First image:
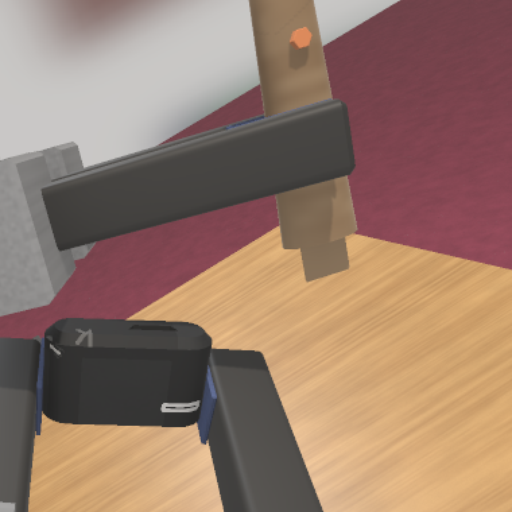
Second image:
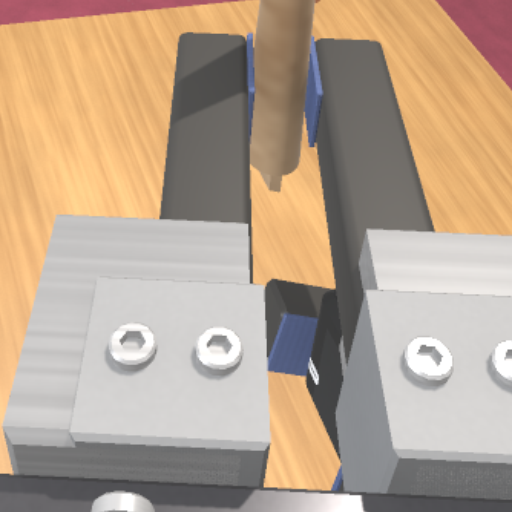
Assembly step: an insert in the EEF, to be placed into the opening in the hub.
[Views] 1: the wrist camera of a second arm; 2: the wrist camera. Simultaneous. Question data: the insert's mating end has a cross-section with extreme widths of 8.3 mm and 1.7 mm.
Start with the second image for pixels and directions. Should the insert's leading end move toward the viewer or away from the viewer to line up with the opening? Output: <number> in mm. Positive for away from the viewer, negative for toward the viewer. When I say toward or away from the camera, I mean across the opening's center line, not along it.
-25
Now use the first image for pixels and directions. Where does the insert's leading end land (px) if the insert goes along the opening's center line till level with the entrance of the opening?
x=315, y=315
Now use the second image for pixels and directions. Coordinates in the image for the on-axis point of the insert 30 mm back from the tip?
x=282, y=45
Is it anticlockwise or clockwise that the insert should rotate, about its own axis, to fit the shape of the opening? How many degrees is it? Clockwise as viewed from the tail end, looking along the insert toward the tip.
clockwise, 8°
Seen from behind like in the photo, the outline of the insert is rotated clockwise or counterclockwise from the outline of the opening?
counterclockwise
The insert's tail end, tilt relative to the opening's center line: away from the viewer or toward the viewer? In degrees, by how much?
toward, 21°
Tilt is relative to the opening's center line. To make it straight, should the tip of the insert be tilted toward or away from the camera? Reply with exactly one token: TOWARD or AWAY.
TOWARD
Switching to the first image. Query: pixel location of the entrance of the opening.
x=152, y=327
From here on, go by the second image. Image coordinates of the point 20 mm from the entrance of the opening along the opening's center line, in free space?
x=394, y=199
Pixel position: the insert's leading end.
x=267, y=178
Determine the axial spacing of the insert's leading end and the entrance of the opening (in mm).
8 mm
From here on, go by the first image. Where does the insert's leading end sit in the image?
x=325, y=275
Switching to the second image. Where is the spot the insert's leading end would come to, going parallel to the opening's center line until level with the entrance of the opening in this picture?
x=260, y=216
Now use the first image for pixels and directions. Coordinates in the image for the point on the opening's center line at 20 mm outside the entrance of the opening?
x=166, y=213
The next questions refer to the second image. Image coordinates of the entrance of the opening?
x=367, y=319
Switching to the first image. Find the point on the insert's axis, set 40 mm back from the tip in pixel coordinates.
x=286, y=38
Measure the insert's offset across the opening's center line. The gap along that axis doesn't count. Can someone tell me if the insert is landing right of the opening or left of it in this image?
It's landing right of it.
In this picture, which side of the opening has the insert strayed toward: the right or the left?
It has strayed toward the right.
